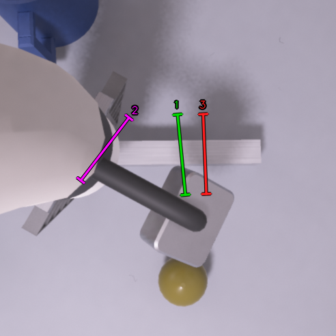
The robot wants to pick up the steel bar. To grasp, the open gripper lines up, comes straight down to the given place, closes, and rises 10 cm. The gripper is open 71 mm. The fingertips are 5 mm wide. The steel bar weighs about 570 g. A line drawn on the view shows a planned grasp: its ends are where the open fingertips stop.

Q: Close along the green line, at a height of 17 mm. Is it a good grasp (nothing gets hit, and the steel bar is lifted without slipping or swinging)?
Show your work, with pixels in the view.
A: Open fingertips: [177, 114] and [185, 194]
Way in: clear.
The fingers overlap it by 9 mm from their tips.
Width at the pads: 20 mm
Once gripped, the pads press on it about 5° from head-on.
Weight: about 570 g
Center of mass: [181, 153], 1 mm horizontally from the middle of where it's gripped
The pads can hold that.
Answer: Yes
